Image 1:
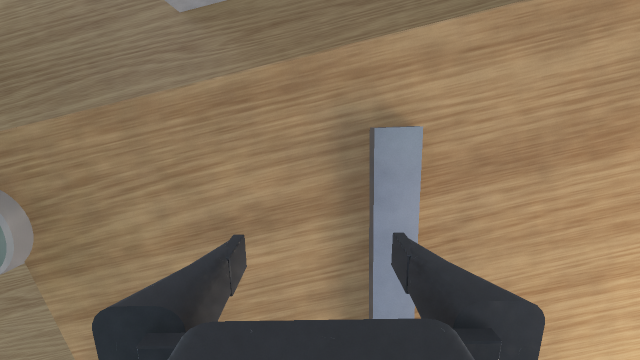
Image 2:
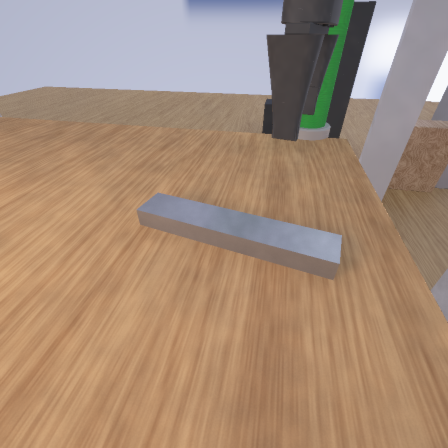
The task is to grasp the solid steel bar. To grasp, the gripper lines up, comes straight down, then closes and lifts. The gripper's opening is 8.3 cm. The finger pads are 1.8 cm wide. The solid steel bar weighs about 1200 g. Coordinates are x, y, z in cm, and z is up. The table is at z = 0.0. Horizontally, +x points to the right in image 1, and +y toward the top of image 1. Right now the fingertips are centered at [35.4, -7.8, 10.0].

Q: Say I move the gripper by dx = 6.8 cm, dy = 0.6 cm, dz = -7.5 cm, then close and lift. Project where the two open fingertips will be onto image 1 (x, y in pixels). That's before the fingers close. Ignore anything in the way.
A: [349, 201] and [448, 200]

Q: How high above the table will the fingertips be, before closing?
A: 2.5 cm

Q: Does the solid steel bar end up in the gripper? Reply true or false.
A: false

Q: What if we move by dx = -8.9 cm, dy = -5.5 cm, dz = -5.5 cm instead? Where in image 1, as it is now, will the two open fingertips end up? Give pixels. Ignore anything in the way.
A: [156, 282] and [260, 280]

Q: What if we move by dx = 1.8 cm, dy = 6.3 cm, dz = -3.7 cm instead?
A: [283, 135] and [409, 134]

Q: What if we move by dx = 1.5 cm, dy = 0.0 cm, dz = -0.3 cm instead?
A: [273, 248] and [416, 247]

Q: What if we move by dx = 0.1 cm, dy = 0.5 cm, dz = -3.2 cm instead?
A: [258, 222] and [380, 221]

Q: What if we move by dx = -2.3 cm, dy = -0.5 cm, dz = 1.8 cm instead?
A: [191, 276] and [355, 274]

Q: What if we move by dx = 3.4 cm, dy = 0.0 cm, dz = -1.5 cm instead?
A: [306, 240] and [439, 238]

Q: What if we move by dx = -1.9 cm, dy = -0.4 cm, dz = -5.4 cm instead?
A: [239, 222] and [347, 221]

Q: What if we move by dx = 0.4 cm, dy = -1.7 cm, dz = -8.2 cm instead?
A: [275, 225] and [369, 224]
